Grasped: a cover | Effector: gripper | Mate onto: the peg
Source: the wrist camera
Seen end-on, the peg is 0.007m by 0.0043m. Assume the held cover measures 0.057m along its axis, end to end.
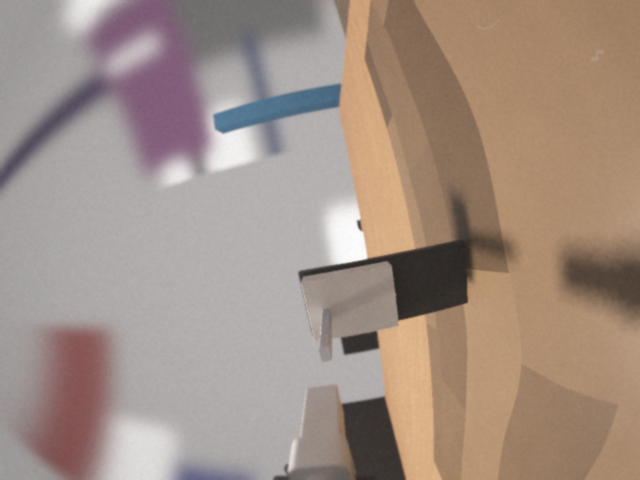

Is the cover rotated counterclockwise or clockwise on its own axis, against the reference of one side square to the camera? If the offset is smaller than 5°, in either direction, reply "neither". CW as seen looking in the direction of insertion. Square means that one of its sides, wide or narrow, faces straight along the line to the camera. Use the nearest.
Counterclockwise

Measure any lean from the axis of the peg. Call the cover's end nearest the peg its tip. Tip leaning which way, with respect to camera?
Away from the camera.

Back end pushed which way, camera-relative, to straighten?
Away from the camera.

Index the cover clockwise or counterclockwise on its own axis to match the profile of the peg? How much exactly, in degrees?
Clockwise, 0.6°

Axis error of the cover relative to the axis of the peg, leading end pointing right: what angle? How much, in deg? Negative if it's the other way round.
-0.7

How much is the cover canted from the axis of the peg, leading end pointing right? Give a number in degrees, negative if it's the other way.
-0.7

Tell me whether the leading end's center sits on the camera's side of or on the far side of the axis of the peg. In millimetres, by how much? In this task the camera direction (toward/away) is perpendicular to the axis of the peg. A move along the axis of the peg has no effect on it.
Far side, 1.5 mm

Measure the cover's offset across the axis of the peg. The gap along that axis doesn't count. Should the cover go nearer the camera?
Yes
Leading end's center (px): (325, 400)
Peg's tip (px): (325, 354)
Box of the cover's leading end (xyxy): [305, 383, 343, 416]
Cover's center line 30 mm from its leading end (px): (324, 476)
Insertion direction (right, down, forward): [0.02, -0.12, 0.99]
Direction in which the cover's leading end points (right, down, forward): [0.00, -0.03, 1.00]
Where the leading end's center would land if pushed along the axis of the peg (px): (326, 357)
